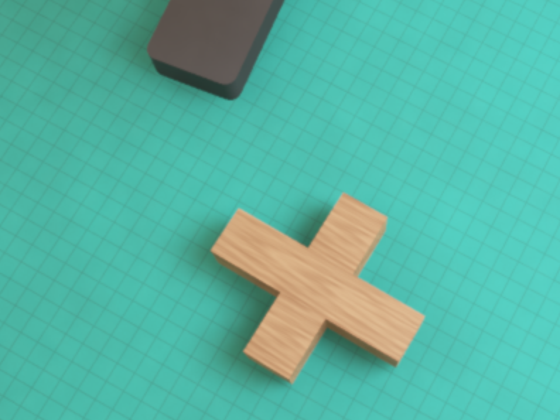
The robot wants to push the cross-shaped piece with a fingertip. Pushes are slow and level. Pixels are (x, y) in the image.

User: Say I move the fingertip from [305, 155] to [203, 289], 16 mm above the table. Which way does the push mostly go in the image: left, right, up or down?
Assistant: down

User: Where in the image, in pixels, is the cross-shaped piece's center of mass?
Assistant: [317, 288]

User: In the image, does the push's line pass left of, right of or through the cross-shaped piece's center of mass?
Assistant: Left of it

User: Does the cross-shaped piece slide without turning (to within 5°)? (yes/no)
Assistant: no
